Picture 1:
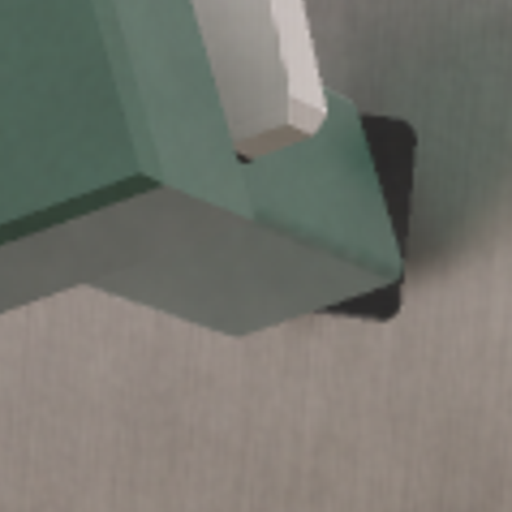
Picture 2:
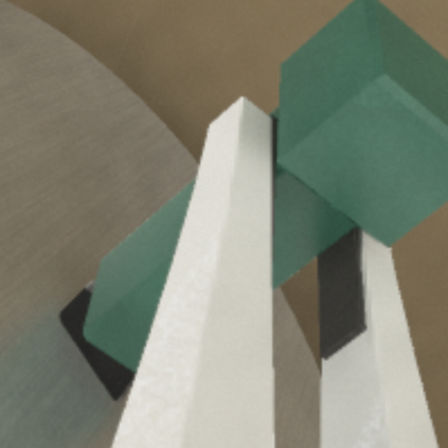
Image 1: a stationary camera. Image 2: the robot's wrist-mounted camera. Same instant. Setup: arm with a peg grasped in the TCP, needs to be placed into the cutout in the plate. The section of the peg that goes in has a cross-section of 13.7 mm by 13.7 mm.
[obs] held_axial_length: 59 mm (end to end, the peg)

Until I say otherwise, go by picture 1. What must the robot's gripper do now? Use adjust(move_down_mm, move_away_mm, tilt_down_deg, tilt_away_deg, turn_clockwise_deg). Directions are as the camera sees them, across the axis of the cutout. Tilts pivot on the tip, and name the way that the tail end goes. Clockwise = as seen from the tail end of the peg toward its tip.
adjust(-0.1, -0.2, 12, 4, 27)
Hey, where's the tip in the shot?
(288, 217)
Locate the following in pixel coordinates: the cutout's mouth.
(312, 210)
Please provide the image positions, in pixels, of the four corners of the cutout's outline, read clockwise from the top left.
(225, 96), (418, 120), (399, 324), (207, 298)
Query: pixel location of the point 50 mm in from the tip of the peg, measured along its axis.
(27, 109)
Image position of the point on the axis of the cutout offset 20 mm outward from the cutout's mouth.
(208, 235)
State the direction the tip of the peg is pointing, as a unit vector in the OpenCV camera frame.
[0.41, 0.11, 0.91]
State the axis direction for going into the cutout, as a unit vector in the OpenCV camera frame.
[0.44, -0.11, 0.89]
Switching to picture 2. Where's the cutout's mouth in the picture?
(105, 337)
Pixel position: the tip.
(129, 318)
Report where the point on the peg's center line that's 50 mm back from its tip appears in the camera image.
(376, 112)
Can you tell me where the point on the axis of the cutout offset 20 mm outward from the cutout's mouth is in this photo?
(209, 247)
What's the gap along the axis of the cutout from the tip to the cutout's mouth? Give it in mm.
4.3 mm
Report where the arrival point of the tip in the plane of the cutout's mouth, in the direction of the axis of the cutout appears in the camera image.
(106, 337)
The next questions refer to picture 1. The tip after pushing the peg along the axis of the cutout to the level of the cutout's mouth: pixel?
(309, 212)
